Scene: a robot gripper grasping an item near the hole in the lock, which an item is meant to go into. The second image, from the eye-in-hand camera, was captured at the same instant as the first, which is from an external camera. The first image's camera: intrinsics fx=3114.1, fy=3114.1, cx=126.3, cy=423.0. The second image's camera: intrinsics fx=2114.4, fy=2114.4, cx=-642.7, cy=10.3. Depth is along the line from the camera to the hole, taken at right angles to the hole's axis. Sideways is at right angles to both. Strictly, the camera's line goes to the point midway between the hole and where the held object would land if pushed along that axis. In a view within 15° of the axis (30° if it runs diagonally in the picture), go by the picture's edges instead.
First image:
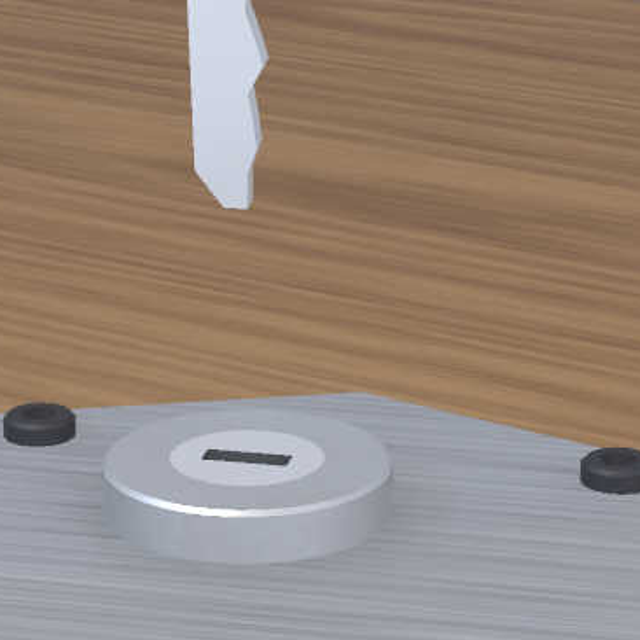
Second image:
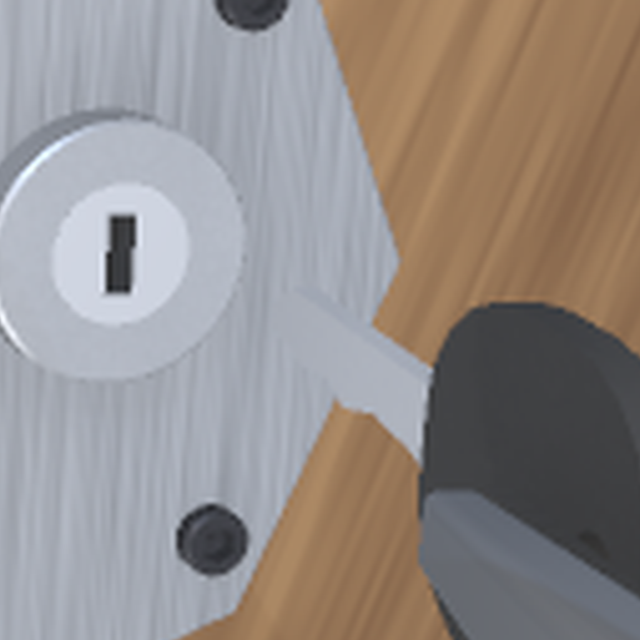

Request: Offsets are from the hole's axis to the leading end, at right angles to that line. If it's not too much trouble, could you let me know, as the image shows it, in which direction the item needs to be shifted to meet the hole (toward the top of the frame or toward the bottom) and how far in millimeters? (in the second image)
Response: Toward the bottom of the frame, 2.0 mm
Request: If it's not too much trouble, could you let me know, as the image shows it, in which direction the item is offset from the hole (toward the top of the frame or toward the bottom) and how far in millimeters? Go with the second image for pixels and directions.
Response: Toward the top of the frame, 2.0 mm
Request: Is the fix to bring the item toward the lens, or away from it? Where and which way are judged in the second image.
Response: Toward the lens, 1.4 mm.
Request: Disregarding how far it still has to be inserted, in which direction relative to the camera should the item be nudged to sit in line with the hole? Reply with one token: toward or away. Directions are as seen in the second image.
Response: toward
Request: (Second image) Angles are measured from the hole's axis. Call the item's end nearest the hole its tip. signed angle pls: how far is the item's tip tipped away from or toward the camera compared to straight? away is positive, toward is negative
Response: +7°
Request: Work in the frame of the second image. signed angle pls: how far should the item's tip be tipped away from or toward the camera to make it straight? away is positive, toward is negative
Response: -7°
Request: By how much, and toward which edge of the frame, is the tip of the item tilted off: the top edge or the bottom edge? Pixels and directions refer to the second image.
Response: 5° toward the top edge
